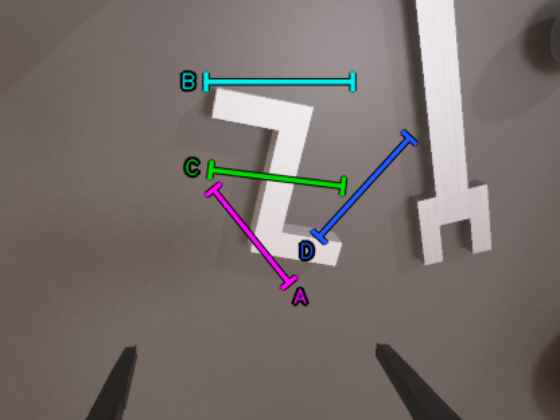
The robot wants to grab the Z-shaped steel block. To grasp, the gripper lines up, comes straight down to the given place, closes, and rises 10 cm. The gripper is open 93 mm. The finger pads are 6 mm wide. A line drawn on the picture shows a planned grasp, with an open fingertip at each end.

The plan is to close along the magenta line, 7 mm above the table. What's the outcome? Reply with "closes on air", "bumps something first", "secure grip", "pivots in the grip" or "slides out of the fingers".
slides out of the fingers
